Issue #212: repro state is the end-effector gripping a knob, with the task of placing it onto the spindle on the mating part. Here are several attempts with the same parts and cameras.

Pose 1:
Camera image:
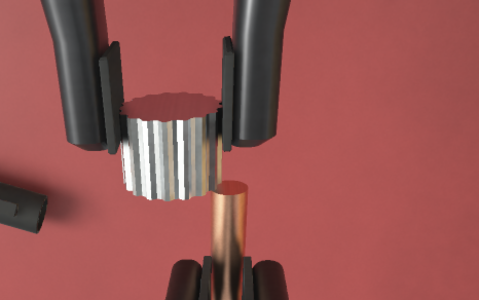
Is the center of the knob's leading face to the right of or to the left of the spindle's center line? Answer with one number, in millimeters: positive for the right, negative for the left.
-11

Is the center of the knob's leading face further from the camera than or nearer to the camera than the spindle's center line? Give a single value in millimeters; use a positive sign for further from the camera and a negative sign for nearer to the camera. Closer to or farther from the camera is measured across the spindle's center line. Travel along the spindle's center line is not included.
1

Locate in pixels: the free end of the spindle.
[229, 187]

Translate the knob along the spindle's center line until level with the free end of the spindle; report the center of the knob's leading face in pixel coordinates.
[172, 186]

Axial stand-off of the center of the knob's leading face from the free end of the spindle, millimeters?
1 mm

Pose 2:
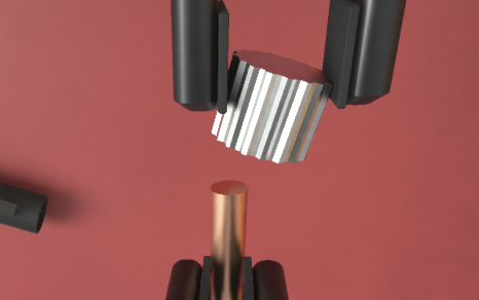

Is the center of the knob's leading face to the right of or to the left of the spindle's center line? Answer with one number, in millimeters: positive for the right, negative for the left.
5

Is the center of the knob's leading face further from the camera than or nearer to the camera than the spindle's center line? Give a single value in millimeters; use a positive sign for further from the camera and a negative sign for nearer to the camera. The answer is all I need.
6

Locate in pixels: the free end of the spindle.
[229, 187]

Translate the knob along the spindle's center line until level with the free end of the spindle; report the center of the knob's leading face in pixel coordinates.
[256, 175]

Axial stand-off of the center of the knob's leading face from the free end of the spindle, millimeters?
7 mm

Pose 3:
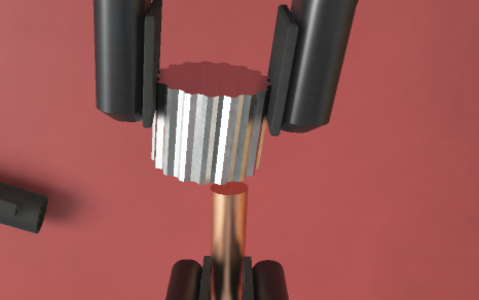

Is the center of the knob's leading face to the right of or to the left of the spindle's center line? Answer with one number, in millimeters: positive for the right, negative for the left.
-4

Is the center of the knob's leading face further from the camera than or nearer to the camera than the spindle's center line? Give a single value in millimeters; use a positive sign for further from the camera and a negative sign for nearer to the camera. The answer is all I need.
-5

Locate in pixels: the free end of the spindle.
[229, 187]

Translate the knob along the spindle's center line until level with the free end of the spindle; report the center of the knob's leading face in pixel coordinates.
[205, 199]

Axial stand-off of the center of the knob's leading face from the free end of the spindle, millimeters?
7 mm

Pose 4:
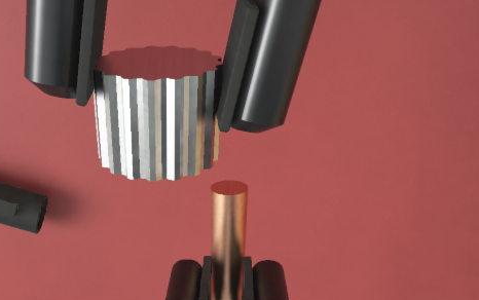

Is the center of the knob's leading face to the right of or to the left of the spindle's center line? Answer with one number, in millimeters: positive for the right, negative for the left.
-12

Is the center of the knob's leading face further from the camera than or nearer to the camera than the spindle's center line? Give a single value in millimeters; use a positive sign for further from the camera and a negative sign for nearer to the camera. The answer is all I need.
-15

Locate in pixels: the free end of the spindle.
[229, 187]

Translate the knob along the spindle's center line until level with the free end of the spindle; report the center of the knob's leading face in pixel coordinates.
[161, 224]

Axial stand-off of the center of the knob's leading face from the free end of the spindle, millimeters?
12 mm

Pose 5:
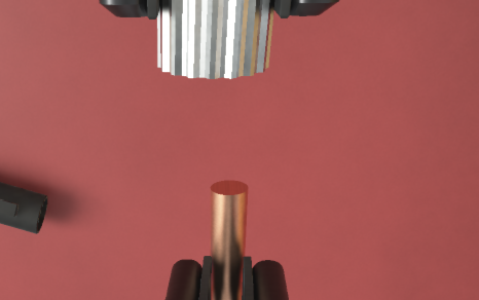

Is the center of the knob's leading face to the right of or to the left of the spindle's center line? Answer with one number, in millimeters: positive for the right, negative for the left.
-3

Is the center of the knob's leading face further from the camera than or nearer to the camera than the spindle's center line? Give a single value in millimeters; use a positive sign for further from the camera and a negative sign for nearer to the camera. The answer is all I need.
2

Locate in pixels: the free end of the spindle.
[229, 187]

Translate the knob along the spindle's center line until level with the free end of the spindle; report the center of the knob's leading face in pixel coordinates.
[211, 184]

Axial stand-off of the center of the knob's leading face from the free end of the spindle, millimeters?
21 mm

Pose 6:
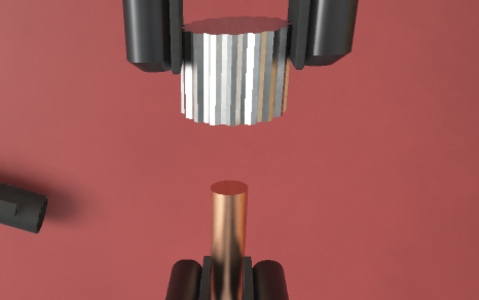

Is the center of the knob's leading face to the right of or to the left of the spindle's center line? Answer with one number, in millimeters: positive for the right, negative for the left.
0

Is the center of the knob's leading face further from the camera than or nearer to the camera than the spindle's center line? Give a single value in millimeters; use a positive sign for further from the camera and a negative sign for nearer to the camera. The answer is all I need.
4

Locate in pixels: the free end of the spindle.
[229, 187]

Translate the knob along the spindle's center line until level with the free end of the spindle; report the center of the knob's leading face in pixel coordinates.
[231, 178]

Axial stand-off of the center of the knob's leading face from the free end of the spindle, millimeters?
13 mm

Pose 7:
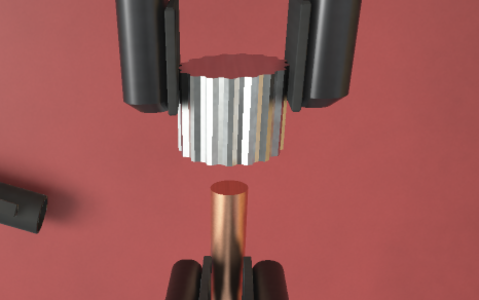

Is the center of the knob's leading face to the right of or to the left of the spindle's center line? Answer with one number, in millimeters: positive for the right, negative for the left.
0

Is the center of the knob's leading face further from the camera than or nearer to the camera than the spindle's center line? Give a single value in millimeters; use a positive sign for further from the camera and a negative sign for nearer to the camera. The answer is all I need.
0

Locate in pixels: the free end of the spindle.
[229, 187]

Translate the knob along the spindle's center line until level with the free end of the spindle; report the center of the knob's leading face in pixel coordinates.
[229, 187]

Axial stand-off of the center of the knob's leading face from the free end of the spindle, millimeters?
8 mm

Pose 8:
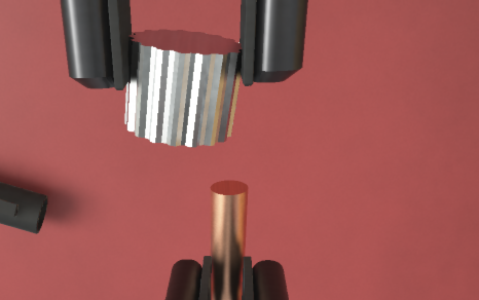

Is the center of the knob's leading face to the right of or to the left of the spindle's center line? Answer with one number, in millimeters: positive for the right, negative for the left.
-9

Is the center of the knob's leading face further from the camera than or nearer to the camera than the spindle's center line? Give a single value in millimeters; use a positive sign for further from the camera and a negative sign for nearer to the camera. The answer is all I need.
-2

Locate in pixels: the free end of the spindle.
[229, 187]

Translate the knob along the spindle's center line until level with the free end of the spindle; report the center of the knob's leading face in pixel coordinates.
[179, 193]

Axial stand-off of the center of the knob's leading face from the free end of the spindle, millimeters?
12 mm
